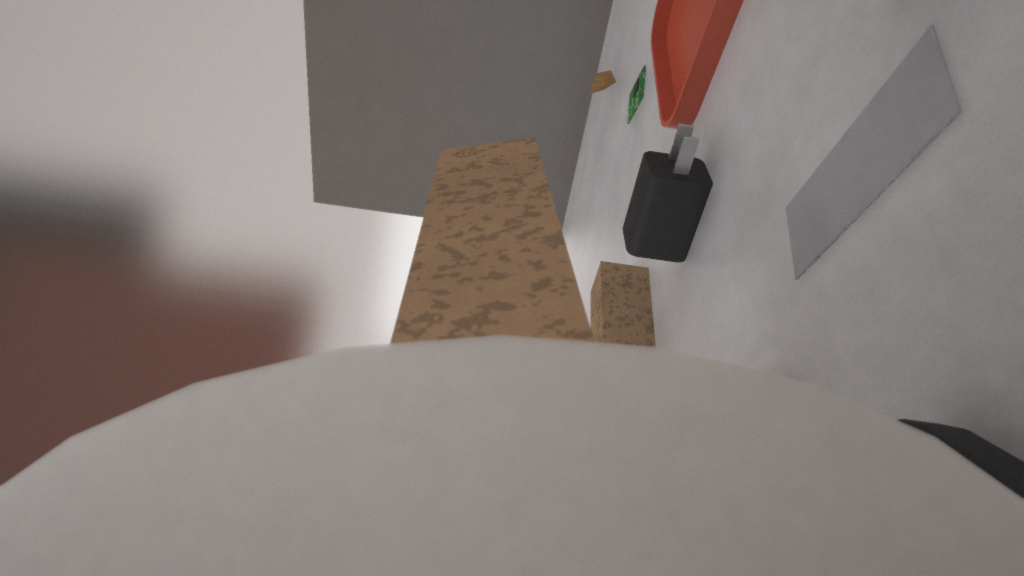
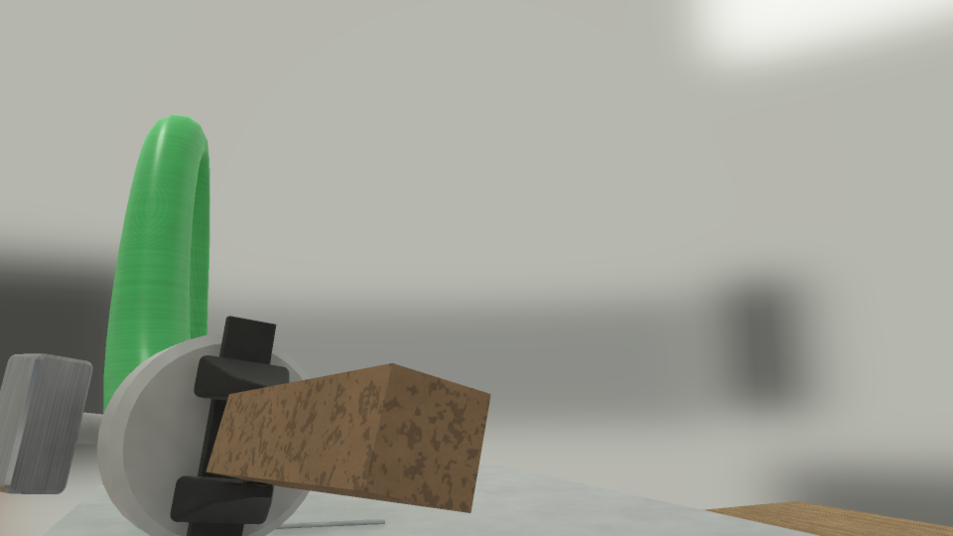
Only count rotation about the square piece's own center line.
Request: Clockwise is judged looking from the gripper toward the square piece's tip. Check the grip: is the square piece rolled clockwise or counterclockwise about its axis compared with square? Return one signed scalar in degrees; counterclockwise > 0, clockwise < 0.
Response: 7

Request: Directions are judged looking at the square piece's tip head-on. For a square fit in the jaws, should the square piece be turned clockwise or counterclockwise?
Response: counterclockwise

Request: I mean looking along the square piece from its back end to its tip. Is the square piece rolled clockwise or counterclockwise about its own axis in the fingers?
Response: counterclockwise

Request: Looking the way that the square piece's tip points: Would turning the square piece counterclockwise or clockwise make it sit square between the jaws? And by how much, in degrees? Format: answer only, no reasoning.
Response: clockwise, 7 deg
